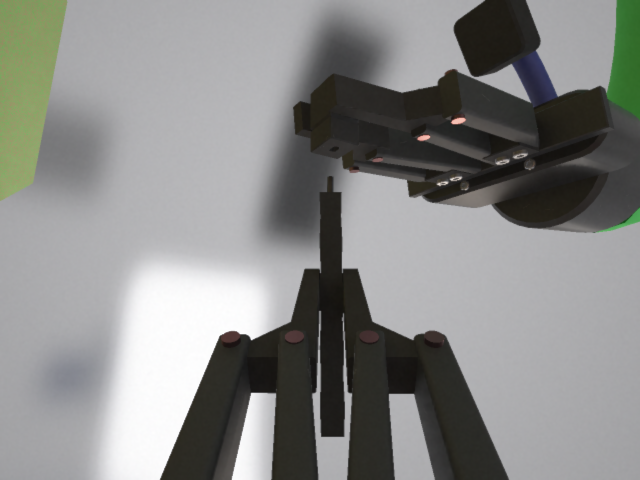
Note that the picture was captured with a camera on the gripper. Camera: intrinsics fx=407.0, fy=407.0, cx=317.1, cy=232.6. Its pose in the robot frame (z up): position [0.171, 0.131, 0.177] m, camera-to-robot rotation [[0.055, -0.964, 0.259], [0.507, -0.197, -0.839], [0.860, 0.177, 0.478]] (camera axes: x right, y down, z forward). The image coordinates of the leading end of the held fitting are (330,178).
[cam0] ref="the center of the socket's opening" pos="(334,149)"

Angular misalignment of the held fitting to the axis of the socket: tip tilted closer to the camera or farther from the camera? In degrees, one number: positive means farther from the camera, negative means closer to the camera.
0
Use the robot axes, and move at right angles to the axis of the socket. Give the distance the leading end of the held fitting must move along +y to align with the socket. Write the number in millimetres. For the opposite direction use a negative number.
+3.5
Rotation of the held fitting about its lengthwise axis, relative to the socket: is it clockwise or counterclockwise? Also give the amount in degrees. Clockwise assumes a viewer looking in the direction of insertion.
Hard to tell from this view: somewhere between 21 degrees counterclockwise and 62 degrees counterclockwise. I'd look again from closer, or from another side.
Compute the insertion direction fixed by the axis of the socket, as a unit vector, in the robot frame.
[1.00, 0.00, -0.06]
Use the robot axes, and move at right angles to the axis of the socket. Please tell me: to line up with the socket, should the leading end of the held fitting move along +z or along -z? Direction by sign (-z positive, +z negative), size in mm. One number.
+0.5
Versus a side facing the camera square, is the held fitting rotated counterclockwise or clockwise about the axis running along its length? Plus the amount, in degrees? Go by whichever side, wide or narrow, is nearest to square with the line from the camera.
Can't tell exactly from this view: somewhere between 15 degrees clockwise and 27 degrees counterclockwise. I'd look again from closer, or from another side.
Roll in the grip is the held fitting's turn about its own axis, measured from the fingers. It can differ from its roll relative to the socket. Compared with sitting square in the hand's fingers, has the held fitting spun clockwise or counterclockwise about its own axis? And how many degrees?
Unclear from this view: probably between 10 degrees clockwise and 31 degrees counterclockwise. A closer look or another angle would help.
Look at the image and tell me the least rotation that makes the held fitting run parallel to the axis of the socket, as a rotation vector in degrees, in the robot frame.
[0, 0, 0]
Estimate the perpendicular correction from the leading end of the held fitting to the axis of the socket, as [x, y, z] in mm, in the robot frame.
[0.0, 3.5, -0.5]
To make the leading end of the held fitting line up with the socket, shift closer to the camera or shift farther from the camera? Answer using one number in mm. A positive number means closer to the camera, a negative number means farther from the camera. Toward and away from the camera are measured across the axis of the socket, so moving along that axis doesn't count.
+3.2
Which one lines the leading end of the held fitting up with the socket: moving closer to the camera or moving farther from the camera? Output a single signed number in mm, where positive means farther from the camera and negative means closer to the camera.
-3.2
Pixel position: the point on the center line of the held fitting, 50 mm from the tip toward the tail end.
(331,326)
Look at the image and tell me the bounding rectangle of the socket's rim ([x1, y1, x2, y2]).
[329, 146, 339, 151]
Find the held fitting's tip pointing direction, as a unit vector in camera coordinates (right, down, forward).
[0.00, -0.97, 0.23]
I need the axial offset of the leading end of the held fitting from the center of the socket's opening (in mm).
9.2 mm
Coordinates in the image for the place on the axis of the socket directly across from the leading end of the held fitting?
(334,174)
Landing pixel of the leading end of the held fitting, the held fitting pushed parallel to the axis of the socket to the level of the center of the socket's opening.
(330,153)
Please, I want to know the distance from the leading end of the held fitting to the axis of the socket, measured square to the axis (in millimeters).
3.6 mm
